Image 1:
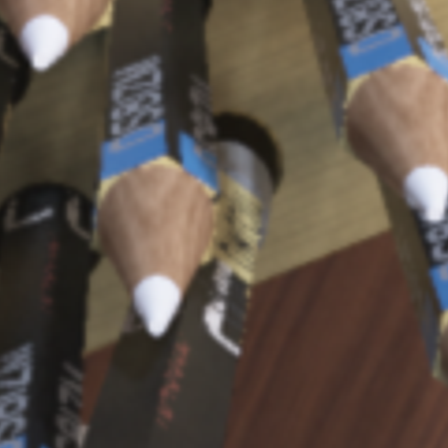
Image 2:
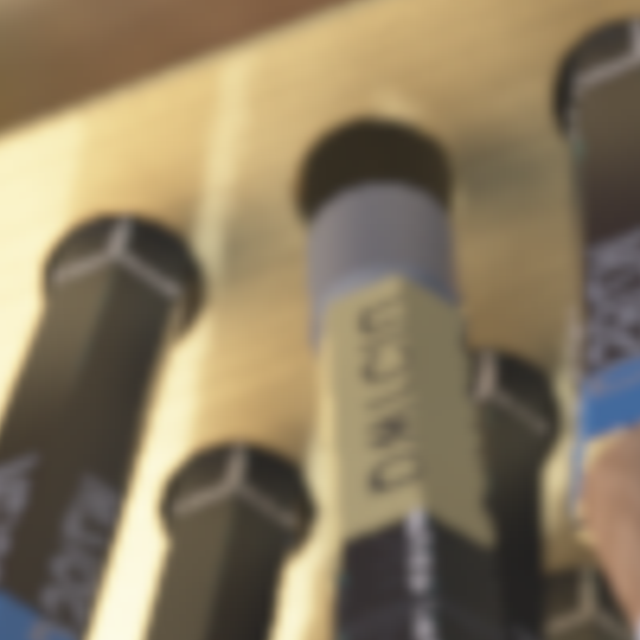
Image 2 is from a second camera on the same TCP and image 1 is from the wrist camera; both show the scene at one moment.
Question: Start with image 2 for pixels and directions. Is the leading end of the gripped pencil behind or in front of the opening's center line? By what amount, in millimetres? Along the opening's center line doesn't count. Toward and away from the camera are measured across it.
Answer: 0 mm

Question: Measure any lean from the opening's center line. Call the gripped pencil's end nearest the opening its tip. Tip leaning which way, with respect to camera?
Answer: Toward the camera.

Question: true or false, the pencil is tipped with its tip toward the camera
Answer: true

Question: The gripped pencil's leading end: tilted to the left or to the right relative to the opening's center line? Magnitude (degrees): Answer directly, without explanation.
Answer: Left, 7°

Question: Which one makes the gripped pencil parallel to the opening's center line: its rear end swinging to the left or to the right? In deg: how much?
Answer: Left, 7°
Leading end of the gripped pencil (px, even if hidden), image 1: (221, 189)
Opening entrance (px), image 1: (225, 165)
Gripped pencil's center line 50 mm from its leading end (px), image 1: (172, 382)
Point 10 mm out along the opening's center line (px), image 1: (229, 207)
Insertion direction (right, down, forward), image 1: [-0.09, -0.15, 0.98]
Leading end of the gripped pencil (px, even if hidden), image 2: (381, 241)
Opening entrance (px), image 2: (377, 192)
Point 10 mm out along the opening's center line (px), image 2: (368, 256)
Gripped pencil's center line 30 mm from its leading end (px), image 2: (407, 534)
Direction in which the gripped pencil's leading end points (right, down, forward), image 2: [-0.17, -0.48, 0.86]
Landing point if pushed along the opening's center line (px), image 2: (387, 198)
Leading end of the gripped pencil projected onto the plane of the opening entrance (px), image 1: (219, 161)

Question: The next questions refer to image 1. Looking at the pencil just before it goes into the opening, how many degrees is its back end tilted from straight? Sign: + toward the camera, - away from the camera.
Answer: +8°

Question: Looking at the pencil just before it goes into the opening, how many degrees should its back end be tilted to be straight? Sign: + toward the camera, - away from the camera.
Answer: -8°
